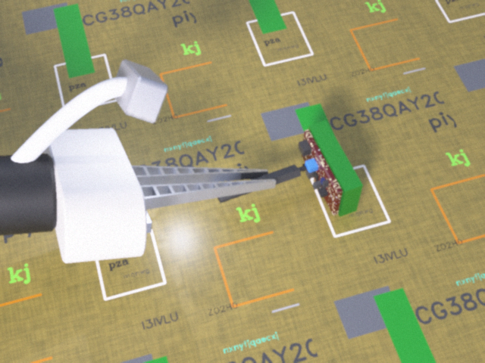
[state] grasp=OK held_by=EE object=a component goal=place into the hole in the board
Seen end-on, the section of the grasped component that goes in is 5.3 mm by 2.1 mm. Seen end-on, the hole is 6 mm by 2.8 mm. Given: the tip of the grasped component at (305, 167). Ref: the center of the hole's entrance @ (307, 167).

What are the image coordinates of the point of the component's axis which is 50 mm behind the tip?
(250, 186)
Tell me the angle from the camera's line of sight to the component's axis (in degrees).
75 deg
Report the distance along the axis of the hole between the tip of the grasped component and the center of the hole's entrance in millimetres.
1.3 mm
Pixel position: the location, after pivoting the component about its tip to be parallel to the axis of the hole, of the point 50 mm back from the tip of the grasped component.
(250, 186)
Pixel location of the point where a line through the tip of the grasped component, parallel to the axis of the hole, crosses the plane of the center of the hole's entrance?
(306, 167)
